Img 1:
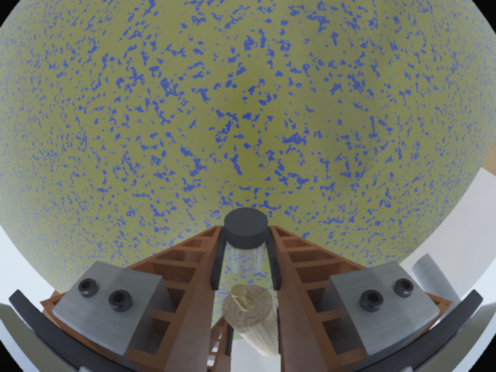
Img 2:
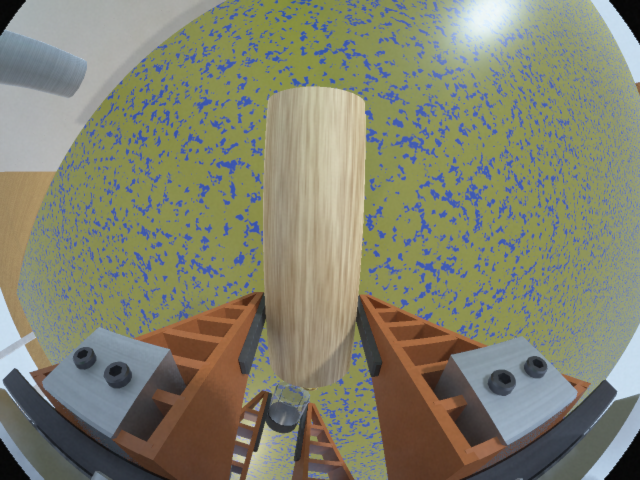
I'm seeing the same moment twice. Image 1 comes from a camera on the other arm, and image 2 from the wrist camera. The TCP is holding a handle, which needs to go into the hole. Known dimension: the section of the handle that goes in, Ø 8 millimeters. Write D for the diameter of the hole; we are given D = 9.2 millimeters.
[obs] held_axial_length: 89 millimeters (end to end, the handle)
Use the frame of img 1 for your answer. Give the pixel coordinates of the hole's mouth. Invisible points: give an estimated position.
(246, 261)
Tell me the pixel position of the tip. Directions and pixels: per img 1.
(238, 290)
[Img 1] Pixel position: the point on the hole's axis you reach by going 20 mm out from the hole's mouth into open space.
(246, 285)
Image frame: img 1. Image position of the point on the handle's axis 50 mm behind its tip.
(261, 328)
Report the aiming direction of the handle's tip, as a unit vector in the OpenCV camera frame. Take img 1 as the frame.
[-0.27, -0.90, -0.35]
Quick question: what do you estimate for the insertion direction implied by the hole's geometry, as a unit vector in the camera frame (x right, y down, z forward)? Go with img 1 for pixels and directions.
[0.00, -0.89, -0.46]
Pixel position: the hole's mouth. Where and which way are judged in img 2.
(292, 393)
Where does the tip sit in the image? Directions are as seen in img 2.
(309, 383)
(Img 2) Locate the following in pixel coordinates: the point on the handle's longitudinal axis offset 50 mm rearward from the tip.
(312, 256)
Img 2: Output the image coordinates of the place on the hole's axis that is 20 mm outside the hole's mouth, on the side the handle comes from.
(305, 360)
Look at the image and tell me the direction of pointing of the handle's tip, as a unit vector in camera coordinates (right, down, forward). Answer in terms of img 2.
[-0.03, 0.96, 0.26]
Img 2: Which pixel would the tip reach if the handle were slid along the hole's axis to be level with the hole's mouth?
(299, 405)
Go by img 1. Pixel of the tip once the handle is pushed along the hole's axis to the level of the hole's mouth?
(237, 273)
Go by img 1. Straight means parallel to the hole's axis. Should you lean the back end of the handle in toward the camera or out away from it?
away
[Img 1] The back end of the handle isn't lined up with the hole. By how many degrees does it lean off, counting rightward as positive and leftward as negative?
+15.1°
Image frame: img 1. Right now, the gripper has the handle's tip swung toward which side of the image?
Left
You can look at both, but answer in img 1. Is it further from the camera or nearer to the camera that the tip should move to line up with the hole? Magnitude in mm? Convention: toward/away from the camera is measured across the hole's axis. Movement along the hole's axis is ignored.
further, 6.0 mm
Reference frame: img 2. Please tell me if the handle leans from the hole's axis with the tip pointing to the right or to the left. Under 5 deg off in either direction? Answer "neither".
right
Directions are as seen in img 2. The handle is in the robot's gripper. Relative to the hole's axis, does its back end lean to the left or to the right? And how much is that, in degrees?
left, 13.9 deg
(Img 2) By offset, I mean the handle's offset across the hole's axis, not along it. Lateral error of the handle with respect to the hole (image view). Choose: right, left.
Right
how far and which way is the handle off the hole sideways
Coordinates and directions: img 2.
4.7 mm right
